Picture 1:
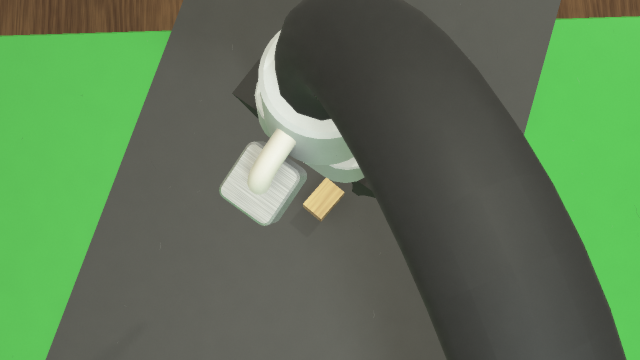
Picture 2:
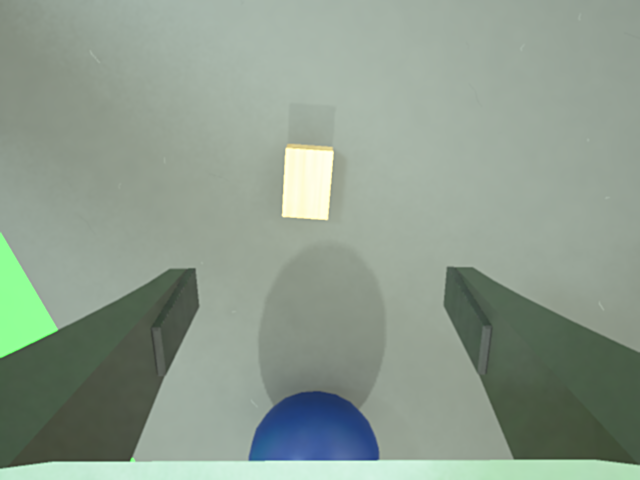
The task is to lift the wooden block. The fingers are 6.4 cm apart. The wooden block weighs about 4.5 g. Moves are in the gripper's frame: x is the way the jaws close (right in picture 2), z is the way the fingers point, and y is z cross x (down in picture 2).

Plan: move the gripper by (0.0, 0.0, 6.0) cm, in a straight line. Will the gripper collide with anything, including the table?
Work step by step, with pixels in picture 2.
Path of the gripper's tip: (321, 286) to (320, 216)
Height above the table: 11.0 cm to 5.0 cm
Nothing is in the way.
Answer: No.
